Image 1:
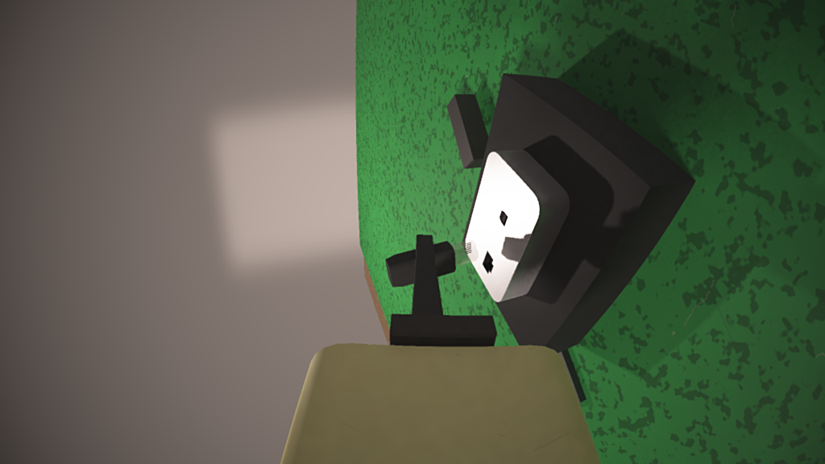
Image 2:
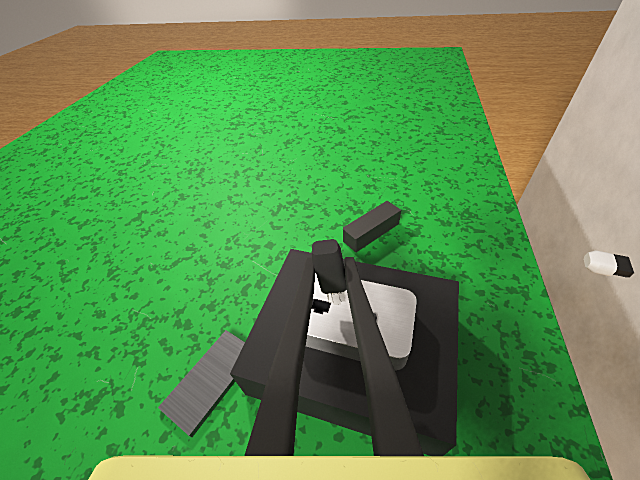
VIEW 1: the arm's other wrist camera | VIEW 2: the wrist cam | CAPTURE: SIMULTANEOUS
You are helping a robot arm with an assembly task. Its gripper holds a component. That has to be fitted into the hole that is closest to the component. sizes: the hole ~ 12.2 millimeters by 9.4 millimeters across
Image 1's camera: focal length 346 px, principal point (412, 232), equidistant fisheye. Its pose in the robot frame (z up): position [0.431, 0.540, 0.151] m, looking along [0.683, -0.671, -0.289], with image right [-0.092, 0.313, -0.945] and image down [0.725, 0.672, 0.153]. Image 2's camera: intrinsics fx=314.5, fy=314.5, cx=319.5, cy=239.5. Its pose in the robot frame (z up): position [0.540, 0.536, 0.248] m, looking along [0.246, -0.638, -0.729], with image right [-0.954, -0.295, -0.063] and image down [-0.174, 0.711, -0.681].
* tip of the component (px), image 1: (474, 249)
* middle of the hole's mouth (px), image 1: (487, 262)
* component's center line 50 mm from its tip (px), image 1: (393, 271)
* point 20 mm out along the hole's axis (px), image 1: (459, 268)
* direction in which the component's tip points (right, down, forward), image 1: [0.95, -0.24, 0.21]
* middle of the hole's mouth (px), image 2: (320, 305)
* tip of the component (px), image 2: (337, 298)
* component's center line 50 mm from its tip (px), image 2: (325, 250)
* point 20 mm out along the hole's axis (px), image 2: (318, 290)
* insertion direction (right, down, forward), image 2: [0.06, 0.68, 0.73]
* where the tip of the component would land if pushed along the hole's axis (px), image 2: (337, 307)
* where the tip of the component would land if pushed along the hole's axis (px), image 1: (491, 246)
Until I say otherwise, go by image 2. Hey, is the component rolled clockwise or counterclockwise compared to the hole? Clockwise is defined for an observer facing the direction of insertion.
counterclockwise
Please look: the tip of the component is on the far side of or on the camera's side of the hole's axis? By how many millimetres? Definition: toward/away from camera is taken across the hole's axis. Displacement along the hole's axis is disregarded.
camera's side, 2.4 mm
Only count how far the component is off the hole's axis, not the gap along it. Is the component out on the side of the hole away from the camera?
No
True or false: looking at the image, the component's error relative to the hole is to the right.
True
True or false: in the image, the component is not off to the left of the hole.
True
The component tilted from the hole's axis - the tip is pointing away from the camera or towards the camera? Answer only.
towards
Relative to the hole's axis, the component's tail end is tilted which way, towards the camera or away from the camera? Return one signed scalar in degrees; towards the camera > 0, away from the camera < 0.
-2
